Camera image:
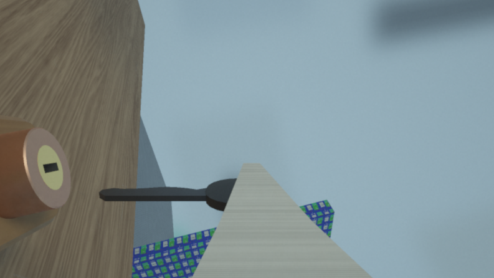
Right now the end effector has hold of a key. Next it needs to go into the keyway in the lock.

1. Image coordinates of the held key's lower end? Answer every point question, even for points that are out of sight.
(100, 193)

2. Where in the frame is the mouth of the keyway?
(51, 167)

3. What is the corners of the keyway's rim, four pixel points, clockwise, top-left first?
(42, 164), (56, 162), (58, 170), (44, 173)

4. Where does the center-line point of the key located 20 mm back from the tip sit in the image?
(165, 193)

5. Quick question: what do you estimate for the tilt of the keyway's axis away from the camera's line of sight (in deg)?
65

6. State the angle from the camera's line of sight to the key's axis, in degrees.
66

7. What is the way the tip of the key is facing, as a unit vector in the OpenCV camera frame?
[-1.00, 0.00, -0.03]

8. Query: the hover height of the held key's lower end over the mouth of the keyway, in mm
12.1

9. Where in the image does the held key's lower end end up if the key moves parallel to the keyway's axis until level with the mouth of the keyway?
(60, 202)

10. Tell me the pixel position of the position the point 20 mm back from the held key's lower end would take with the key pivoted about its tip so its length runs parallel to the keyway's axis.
(164, 179)

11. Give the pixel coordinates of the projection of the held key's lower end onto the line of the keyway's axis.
(92, 158)

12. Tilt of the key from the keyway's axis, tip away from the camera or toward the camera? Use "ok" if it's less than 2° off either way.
Away

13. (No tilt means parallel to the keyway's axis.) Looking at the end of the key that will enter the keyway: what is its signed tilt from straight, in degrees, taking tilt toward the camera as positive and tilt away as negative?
-6°

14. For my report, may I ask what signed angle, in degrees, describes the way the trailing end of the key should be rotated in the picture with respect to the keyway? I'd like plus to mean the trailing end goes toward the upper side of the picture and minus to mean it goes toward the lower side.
+12°

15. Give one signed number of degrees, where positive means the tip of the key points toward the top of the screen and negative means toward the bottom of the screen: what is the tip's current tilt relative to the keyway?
12

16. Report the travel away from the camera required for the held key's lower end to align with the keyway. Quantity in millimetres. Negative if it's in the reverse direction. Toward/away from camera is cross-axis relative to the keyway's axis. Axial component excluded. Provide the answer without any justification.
-0.3

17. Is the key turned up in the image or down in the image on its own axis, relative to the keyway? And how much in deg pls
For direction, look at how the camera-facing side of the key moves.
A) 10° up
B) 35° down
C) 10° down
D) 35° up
C

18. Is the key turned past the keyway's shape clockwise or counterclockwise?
counterclockwise

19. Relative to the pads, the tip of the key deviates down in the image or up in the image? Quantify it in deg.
0°

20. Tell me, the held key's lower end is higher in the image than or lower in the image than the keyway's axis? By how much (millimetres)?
11.1 mm lower
